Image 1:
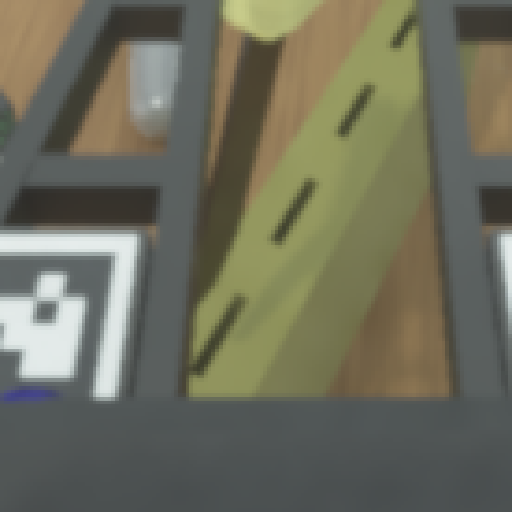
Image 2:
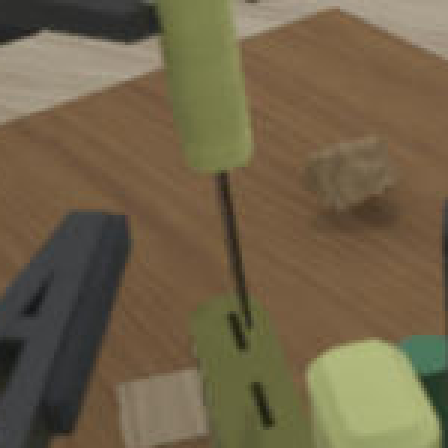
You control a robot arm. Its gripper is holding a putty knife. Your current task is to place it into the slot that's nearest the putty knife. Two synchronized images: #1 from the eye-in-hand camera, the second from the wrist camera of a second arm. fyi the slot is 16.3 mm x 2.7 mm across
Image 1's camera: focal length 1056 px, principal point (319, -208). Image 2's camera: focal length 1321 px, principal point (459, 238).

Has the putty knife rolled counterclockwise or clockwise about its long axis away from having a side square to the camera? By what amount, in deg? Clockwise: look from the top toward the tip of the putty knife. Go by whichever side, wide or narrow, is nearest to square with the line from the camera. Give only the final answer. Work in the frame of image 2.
5° counterclockwise

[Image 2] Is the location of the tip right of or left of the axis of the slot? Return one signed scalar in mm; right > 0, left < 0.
-0.7

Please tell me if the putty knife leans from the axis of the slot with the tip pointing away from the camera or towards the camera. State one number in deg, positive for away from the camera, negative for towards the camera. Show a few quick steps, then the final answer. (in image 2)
If it were straight, the putty knife would be seen about 54° from end-on
It's seen about 37° from end-on
Its top leans 54 - 37 = 17° towards the camera, so its tip points away from the camera
=> +17

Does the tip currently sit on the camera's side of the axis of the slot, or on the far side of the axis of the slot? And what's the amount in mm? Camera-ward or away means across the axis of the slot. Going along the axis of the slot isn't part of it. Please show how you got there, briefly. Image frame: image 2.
Image 2: tip at (245, 320), slot at (262, 404)
Image 1: tip at (204, 296), slot at (219, 334)
Let g be the gap along the axis, d the offset away from image 2's camera, and s the offset to the right in image 2
s ≈ -0.7 mm
In image 2 it looks 18.1 mm out along the axis: 0.77 g + 0.63 d = 18.1
In image 1 it looks 5.6 mm out along the axis: 0.49 g - 0.69 d + 0.53 s = 5.6
Solving: g = 19.3 mm, d = 5.1 mm
=> 5.1 mm to the far side
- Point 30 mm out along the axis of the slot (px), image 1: (219, 232)
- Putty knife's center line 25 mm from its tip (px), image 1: (233, 173)
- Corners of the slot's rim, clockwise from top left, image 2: (248, 383), (260, 380), (275, 426), (263, 429)
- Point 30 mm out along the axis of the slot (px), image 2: (244, 292)
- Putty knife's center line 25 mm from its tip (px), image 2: (232, 245)
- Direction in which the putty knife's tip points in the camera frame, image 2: [-0.02, 0.65, 0.76]
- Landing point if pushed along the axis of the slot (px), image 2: (256, 390)
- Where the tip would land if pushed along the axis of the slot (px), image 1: (205, 359)

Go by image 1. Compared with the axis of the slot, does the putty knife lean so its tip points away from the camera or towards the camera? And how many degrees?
13° towards
